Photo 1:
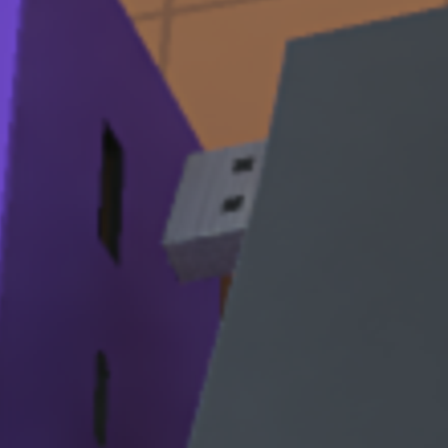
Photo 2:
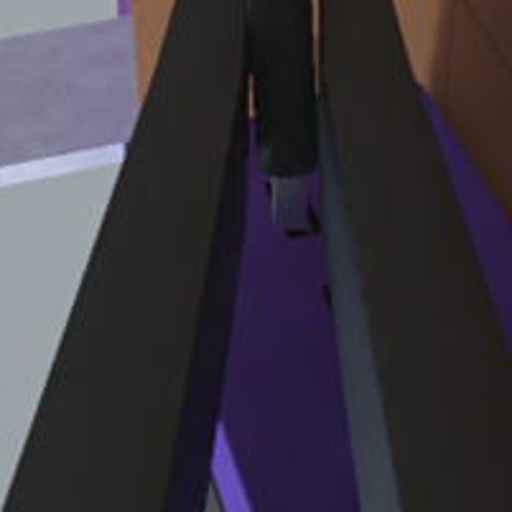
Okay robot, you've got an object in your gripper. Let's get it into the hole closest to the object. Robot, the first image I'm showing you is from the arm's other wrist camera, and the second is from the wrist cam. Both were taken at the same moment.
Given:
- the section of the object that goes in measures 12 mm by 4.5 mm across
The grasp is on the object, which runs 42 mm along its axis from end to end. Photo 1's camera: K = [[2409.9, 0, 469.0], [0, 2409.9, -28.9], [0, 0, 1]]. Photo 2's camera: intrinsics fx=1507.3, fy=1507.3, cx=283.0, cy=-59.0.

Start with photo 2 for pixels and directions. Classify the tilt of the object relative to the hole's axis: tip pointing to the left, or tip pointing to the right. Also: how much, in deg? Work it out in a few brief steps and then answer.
Tip at [291, 198]
30 mm back along its center line: [281, 29]
If it were straight, that would be at [289, 20]
The difference has a component of 8.2 px to the left
At about 7.88 px/mm, that's 8.2 / 7.88 = 1.0 mm
Its back end leans asin(1.0 / 30) = 2° that way, so its tip points to the right
=> right, 2°

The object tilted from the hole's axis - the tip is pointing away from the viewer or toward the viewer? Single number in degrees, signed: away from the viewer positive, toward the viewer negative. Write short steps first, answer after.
Tip at [291, 198]
30 mm back along its center line: [281, 29]
If it were straight, that would be at [289, 20]
The difference has a component of 9.1 px toward the viewer
At about 4.56 px/mm, that's 9.1 / 4.56 = 2.0 mm
Its back end leans asin(2.0 / 30) = 4° that way, so its tip points away from the viewer
=> 4

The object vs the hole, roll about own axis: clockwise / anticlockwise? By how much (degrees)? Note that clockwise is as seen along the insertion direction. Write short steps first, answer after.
Across its tip, its midline runs from [275, 198] to [307, 197]
Matched to the hole, that would run from [275, 202] to [306, 194]
So it's rolled about 17° clockwise
=> clockwise, 17°

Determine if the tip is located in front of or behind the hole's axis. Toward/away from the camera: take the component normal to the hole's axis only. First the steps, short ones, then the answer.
Photo 2: tip at [291, 198], hole at [293, 206]
Photo 1: tip at [182, 218], hole at [111, 192]
Let g be the gap along the axis, d the offset away from photo 2's camera, and s the offset to the right in photo 2
s ≈ -0.3 mm
In photo 2 it looks 1.2 mm out along the axis: 0.74 g + 0.67 d = 1.2
In photo 1 it looks 5.3 mm out along the axis: 0.95 g + 0.25 d + 0.17 s = 5.3
Solving: g = 7.3 mm, d = -6.2 mm
=> in front
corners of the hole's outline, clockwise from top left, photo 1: [103, 115], [125, 150], [119, 270], [97, 236]
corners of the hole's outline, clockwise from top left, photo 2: [263, 182], [297, 175], [324, 232], [289, 240]
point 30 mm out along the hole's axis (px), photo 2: [291, 37]
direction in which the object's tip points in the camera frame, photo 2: [0.04, 0.81, 0.59]
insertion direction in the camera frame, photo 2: [0.01, 0.85, 0.53]
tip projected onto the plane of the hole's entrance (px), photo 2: [291, 237]
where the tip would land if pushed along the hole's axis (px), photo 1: [99, 235]
